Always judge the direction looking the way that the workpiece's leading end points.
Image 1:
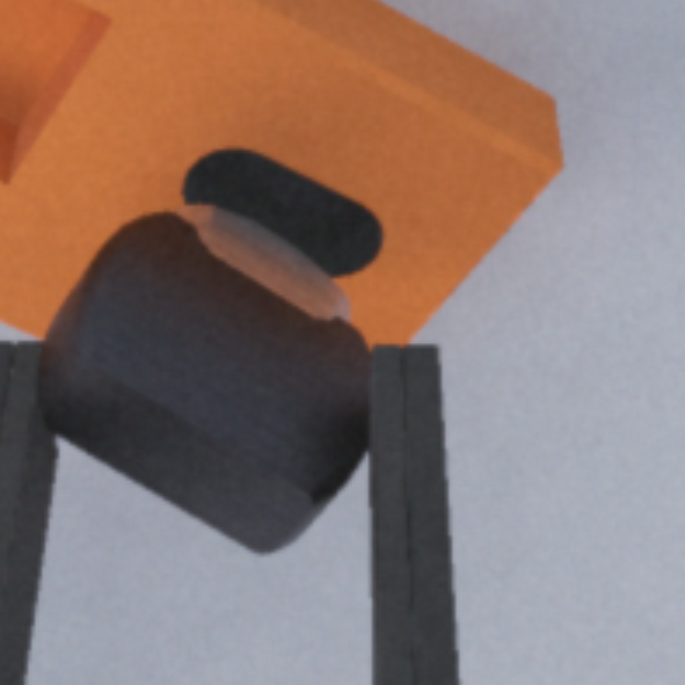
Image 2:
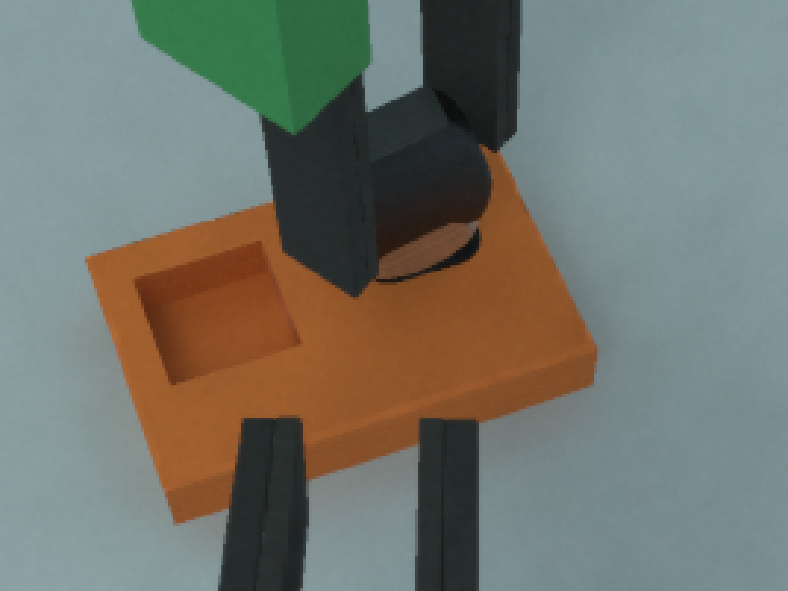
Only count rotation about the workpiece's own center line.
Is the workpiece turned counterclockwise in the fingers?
no
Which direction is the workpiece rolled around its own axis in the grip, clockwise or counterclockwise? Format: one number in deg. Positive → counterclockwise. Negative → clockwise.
-31
